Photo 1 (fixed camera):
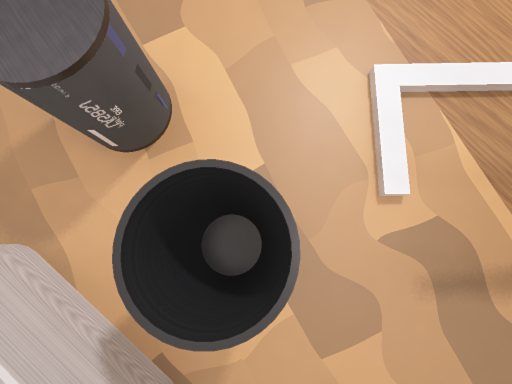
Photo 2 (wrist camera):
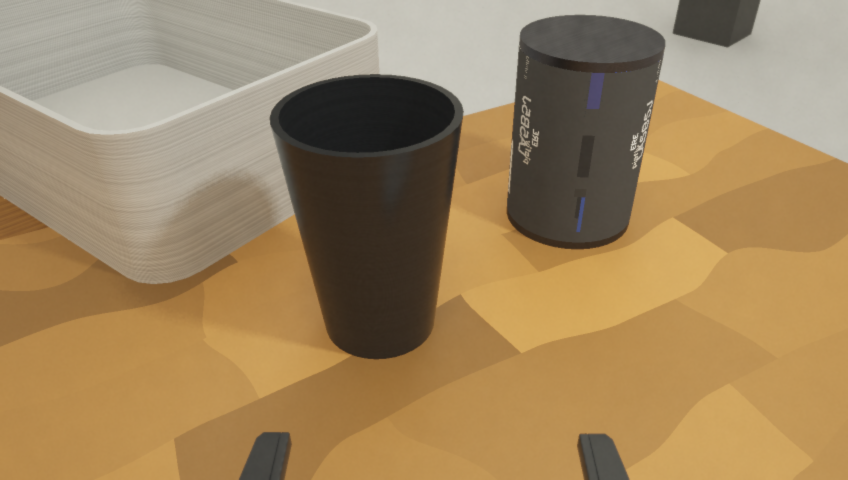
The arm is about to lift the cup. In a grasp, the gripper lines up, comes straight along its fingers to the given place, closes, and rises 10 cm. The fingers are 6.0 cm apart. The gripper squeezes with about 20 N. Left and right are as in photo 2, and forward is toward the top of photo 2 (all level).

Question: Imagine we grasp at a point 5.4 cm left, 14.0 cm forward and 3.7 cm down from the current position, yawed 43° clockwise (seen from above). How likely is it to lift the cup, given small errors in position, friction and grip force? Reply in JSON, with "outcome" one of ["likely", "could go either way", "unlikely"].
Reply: {"outcome": "unlikely"}
